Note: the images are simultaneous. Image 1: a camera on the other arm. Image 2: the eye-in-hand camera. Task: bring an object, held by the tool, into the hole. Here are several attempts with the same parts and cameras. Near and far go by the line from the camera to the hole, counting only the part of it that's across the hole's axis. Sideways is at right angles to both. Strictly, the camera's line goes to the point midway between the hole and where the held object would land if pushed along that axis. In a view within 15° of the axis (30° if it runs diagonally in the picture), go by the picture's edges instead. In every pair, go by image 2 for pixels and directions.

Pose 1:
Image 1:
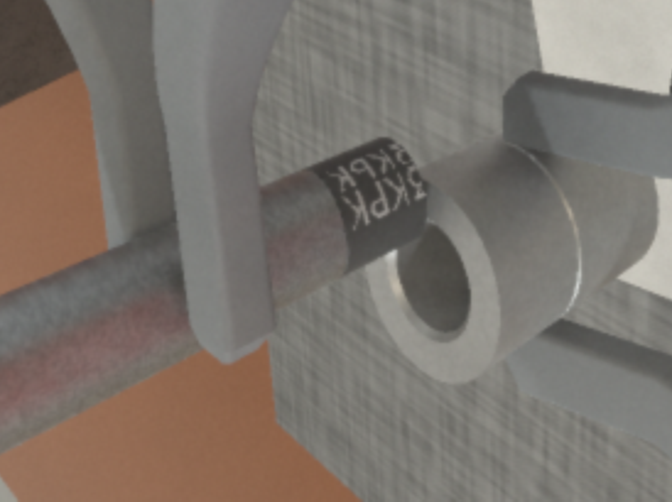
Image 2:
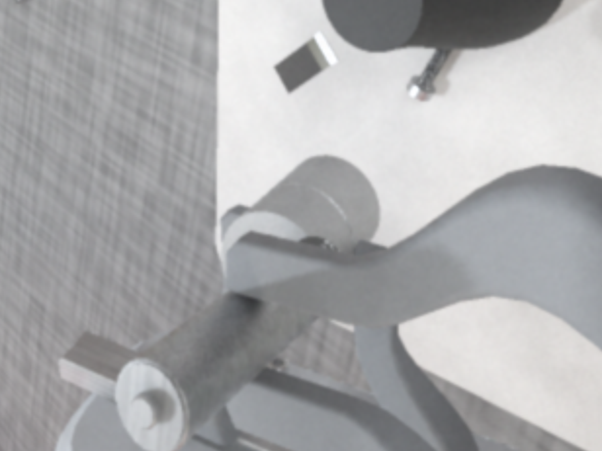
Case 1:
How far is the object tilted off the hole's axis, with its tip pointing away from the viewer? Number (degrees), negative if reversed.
3
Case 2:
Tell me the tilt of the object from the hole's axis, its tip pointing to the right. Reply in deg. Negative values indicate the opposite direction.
7
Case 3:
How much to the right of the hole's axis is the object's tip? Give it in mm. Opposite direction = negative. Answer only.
5.4

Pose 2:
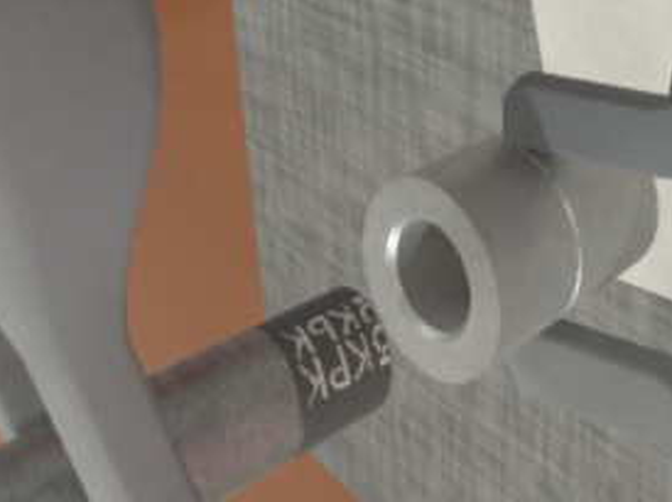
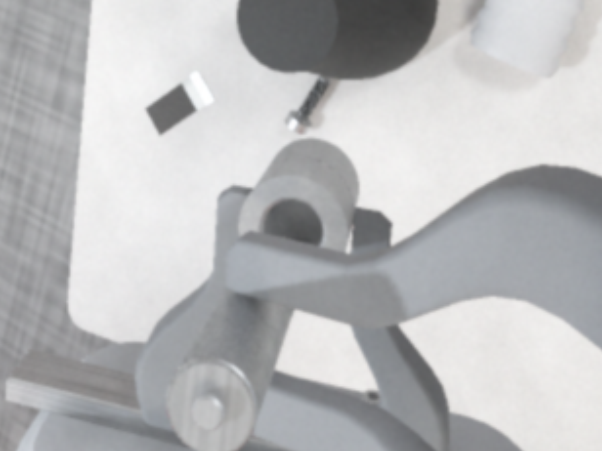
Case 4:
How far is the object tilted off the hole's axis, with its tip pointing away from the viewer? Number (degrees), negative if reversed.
3
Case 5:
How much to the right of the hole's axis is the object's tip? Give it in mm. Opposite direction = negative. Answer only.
-0.3
